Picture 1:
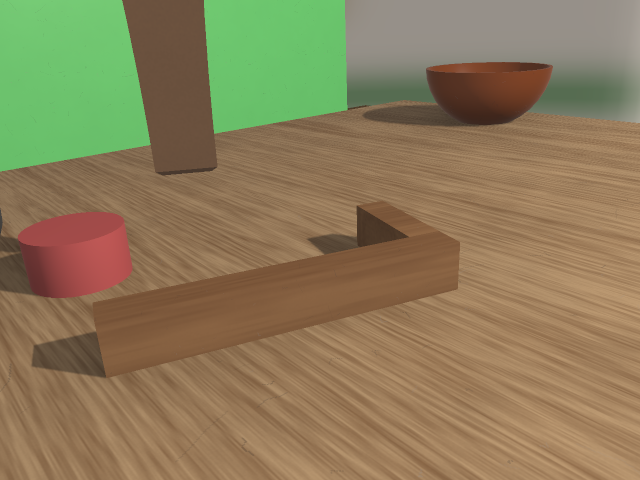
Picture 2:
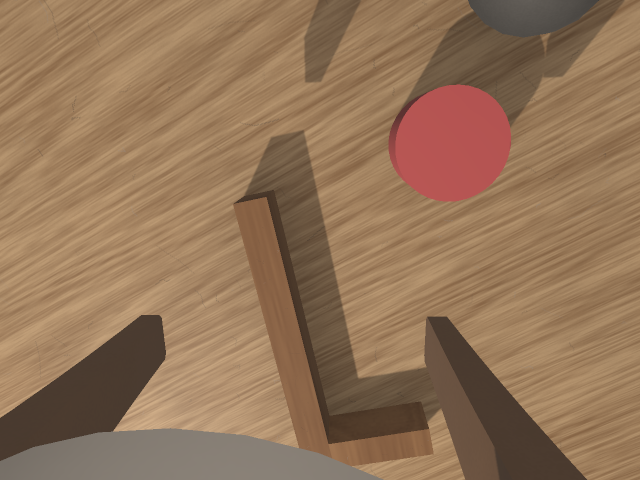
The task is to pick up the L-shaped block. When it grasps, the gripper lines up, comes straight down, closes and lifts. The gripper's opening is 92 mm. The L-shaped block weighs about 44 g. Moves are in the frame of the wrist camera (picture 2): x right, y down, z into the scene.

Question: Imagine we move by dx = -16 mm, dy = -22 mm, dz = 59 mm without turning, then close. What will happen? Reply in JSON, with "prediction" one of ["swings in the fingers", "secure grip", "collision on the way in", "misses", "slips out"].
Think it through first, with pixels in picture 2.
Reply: Open fingertips: (176, 265) and (362, 264)
Their height above the table: 14 mm
Way in: clear.
The fingers overlap it by 8 mm from their tips.
Width at the pads: 19 mm
Once gripped, the pads press on it head-on.
Weight: about 44 g
Center of mass: (314, 362), 59 mm horizontally from the middle of where it's gripped
The pads can hold that.
Answer: {"prediction": "secure grip"}

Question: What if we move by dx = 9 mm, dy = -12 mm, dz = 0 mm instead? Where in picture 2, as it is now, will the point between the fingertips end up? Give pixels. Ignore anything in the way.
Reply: (317, 301)

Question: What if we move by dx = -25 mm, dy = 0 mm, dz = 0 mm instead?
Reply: (222, 336)

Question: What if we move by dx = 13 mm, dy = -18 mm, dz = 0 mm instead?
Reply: (328, 286)
